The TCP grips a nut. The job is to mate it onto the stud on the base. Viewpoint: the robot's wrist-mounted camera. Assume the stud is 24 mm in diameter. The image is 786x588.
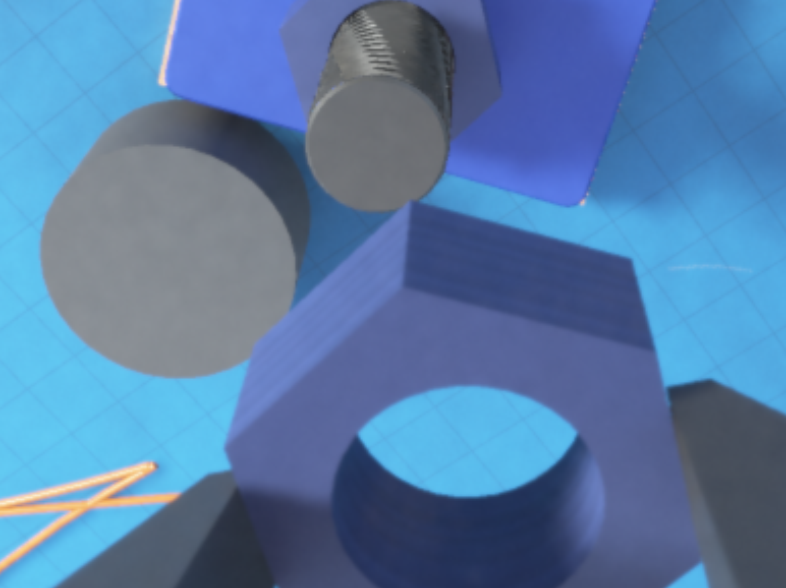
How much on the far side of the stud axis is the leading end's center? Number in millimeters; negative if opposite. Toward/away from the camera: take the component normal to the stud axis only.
-5
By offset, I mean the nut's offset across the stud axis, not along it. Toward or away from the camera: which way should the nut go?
Away from the camera
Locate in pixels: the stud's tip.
(376, 147)
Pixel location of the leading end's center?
(467, 396)
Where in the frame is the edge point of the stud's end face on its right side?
(444, 153)
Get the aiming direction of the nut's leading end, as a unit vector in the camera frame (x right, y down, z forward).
[0.00, -0.45, 0.89]
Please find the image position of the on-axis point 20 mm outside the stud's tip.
(368, 191)
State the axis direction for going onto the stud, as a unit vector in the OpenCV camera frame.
[0.00, -0.45, 0.89]
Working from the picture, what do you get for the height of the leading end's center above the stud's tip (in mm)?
88 mm
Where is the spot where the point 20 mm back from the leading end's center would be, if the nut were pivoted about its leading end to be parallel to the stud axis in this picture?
(467, 504)
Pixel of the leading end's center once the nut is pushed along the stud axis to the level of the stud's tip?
(467, 127)
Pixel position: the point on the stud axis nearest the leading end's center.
(328, 423)
